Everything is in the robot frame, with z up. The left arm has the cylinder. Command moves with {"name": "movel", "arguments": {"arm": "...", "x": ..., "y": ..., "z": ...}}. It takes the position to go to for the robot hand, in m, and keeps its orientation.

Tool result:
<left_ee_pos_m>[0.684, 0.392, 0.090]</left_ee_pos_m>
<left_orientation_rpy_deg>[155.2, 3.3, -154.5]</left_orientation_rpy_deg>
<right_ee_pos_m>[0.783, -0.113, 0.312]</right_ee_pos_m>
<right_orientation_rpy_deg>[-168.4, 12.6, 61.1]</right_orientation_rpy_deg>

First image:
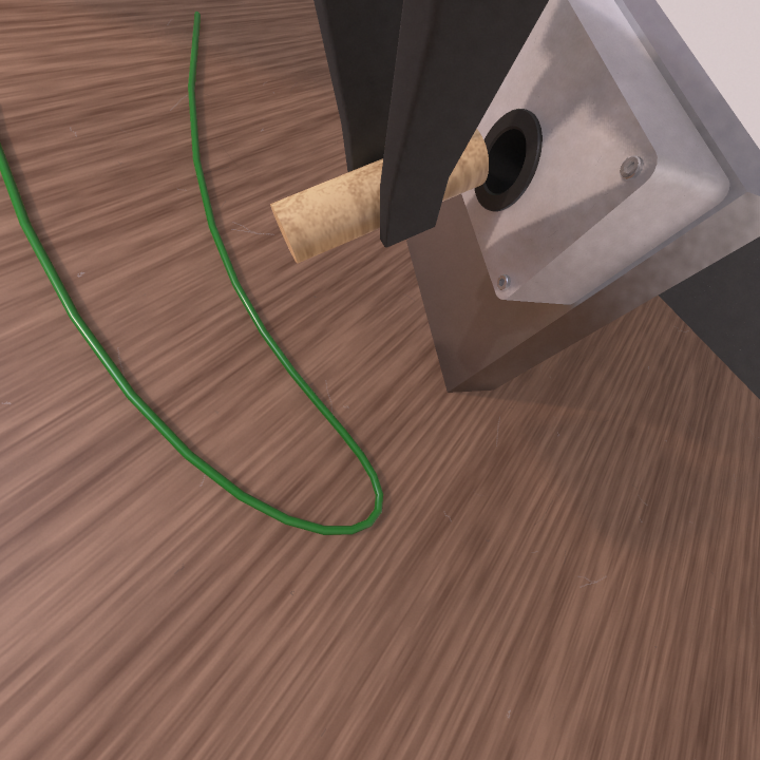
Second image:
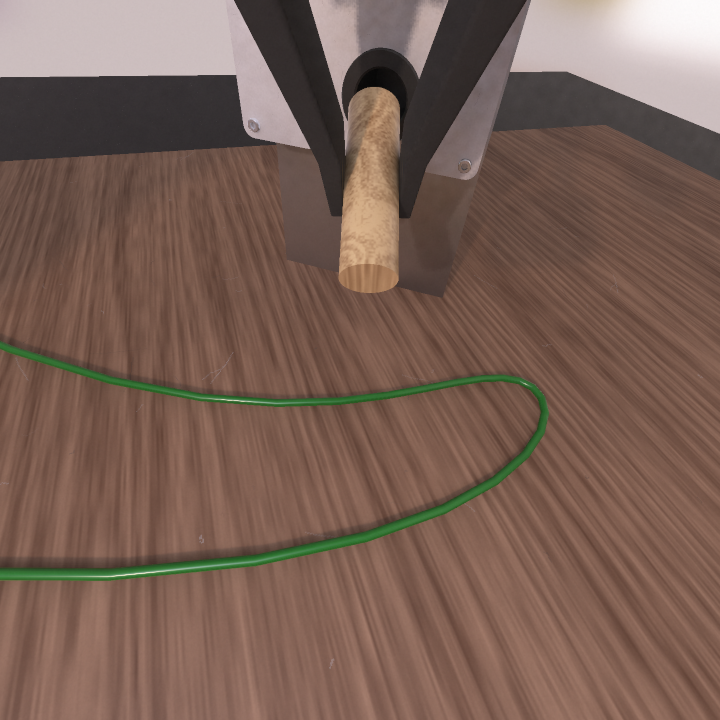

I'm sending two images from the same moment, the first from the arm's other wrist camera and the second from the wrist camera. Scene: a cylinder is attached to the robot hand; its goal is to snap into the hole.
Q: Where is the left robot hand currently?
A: [0.684, 0.392, 0.090]

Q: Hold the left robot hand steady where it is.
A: {"name": "movel", "arguments": {"arm": "left", "x": 0.684, "y": 0.392, "z": 0.090}}

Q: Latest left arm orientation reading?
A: [155.2, 3.3, -154.5]
